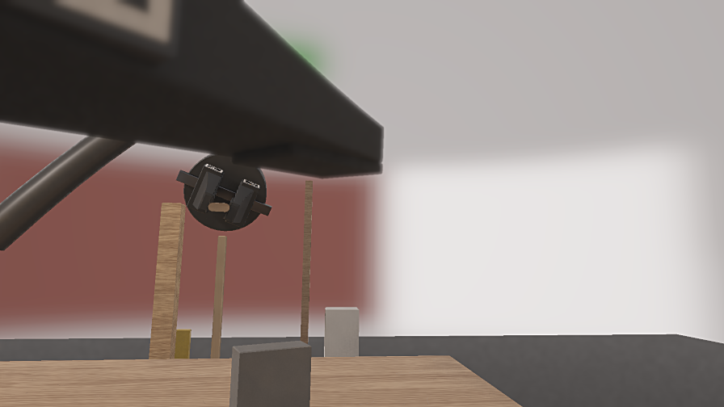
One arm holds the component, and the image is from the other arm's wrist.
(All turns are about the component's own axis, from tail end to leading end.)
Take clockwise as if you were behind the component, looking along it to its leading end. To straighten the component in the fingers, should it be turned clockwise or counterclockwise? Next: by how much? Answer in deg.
counterclockwise, 18.9°
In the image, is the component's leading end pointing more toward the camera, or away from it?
toward
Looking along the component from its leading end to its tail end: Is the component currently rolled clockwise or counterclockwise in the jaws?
counterclockwise
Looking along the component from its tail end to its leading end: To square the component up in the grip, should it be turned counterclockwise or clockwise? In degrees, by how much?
counterclockwise, 18.9°
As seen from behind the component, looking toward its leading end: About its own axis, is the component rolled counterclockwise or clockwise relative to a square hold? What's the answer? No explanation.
clockwise
